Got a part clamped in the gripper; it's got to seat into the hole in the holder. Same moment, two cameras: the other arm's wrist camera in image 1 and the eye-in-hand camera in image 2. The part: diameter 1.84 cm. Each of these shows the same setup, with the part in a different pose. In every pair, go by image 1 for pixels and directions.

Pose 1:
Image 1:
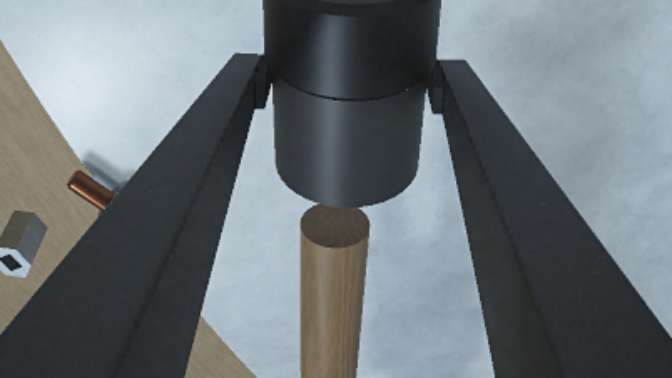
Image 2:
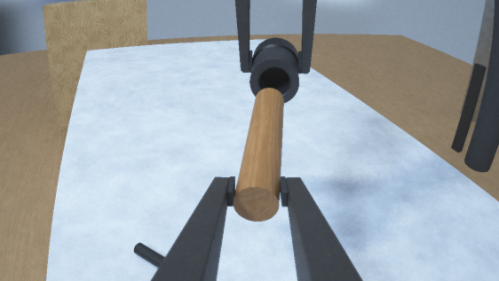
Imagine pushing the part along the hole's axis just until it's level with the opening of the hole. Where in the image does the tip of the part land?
(336, 153)

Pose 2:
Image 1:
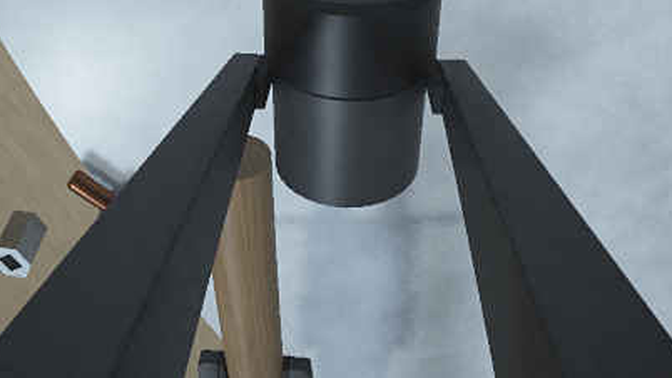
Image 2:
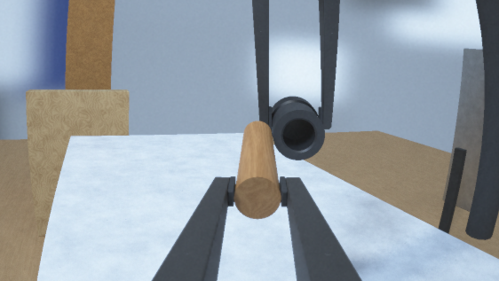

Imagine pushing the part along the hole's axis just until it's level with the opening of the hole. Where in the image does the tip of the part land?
(233, 155)

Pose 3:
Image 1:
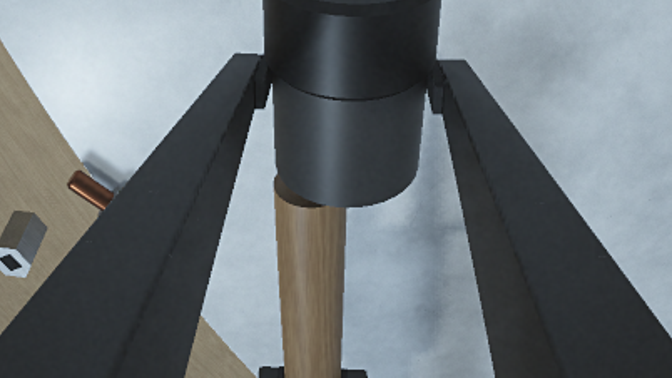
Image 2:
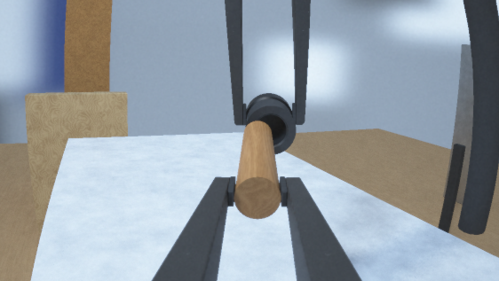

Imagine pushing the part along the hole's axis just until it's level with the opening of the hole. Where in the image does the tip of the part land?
(310, 157)

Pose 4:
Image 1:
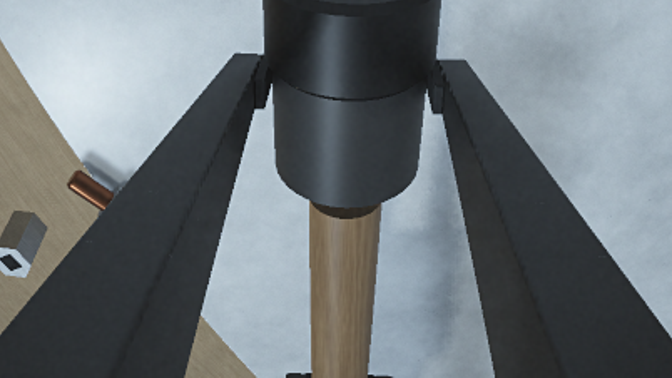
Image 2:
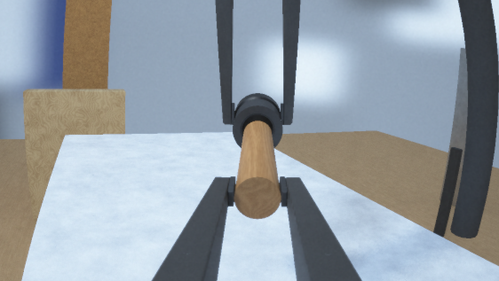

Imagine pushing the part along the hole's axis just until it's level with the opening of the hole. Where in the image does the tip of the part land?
(346, 159)

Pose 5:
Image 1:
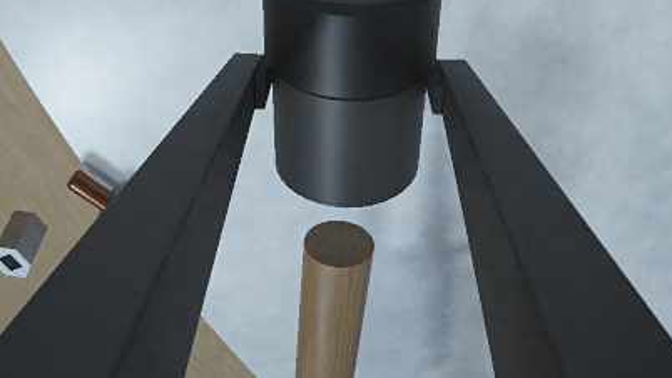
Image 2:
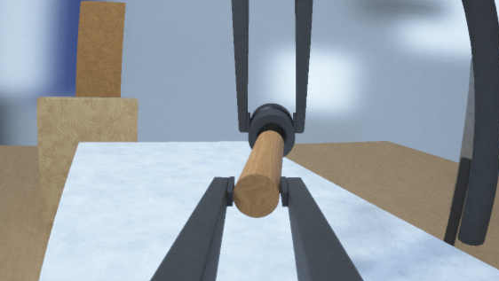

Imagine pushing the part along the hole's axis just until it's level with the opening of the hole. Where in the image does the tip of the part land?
(341, 165)

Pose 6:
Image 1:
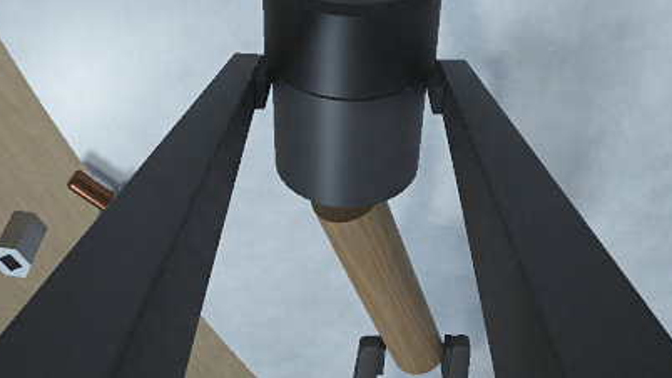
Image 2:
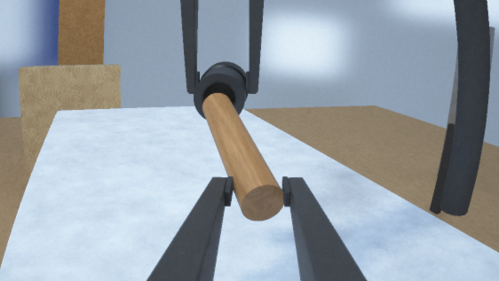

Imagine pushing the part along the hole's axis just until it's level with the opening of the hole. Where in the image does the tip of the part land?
(346, 154)
